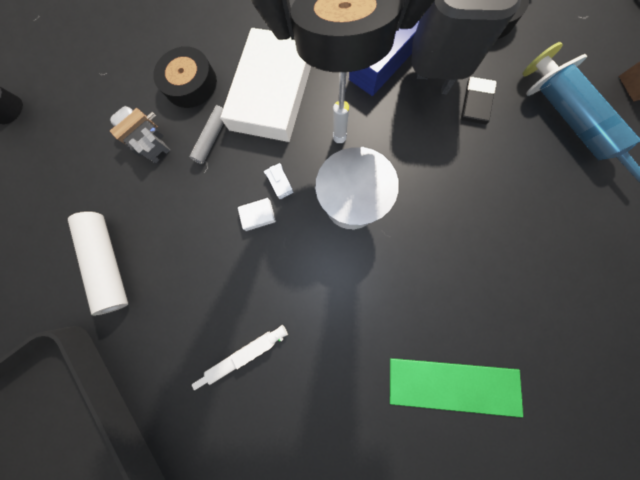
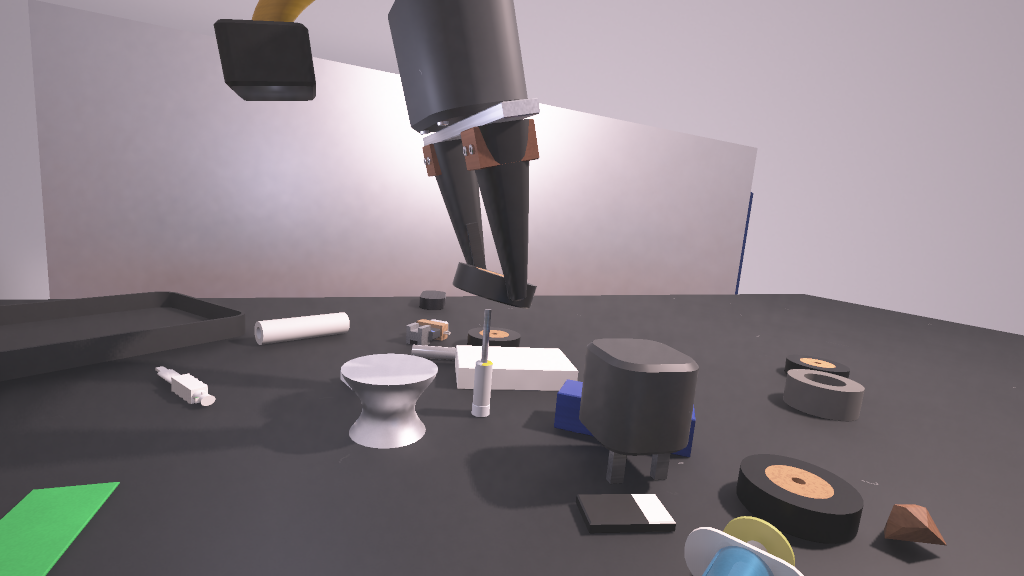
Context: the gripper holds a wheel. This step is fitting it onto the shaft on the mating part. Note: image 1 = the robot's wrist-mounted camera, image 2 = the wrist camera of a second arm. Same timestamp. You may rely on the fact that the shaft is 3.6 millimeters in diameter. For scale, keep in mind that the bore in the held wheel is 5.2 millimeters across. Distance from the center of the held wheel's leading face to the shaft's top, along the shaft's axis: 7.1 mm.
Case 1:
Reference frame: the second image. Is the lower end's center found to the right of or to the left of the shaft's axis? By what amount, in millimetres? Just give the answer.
1.1 mm right
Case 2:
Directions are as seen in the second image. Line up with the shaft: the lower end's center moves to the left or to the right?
left
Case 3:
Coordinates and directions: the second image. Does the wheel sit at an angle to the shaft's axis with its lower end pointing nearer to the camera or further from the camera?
nearer
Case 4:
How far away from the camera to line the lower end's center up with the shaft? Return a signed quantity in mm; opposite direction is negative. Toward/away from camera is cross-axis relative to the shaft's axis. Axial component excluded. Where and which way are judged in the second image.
-0.5
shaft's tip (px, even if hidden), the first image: (343, 60)
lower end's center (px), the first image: (343, 43)
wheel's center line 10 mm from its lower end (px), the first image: (344, 14)
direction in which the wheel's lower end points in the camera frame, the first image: [0.07, 0.40, 0.92]
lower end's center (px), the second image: (491, 296)
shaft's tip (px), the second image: (488, 309)
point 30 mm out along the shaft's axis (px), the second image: (492, 254)
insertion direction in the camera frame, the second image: [-0.08, 0.98, 0.16]
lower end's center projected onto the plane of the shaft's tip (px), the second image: (490, 309)
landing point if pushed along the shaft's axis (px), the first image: (343, 58)
